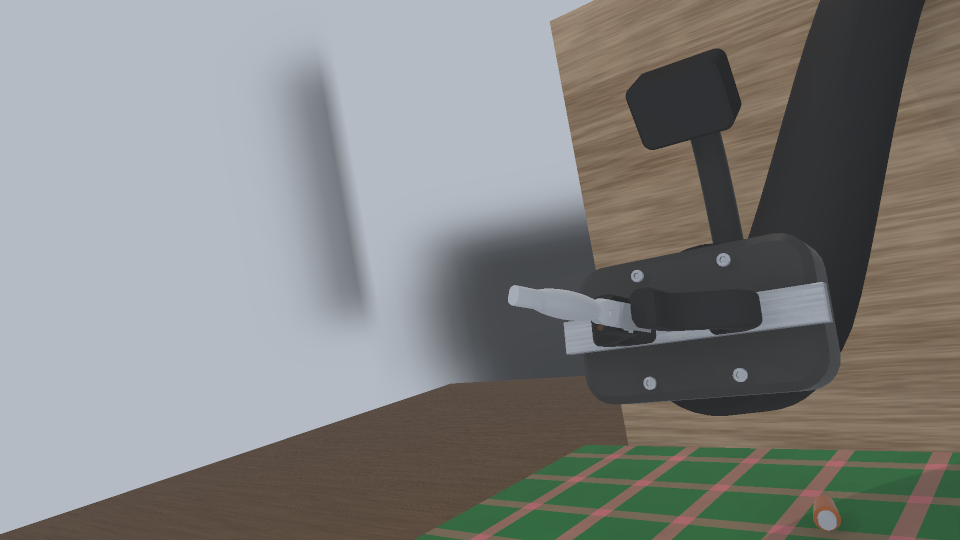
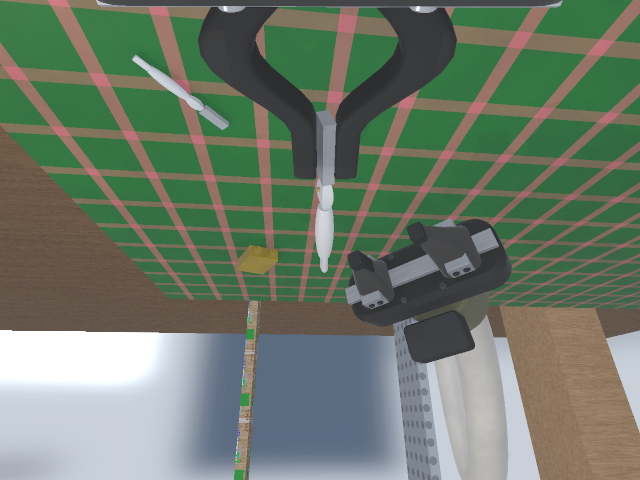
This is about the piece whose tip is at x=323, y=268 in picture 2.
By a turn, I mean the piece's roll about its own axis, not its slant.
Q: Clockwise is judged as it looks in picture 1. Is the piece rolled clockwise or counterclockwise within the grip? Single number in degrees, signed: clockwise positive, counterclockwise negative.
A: 17
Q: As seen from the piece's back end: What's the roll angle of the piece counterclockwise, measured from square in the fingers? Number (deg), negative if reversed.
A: 17
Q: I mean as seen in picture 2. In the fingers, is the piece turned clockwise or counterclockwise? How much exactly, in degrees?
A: counterclockwise, 17°
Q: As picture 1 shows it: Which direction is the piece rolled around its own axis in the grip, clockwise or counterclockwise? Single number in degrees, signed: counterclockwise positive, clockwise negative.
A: -17
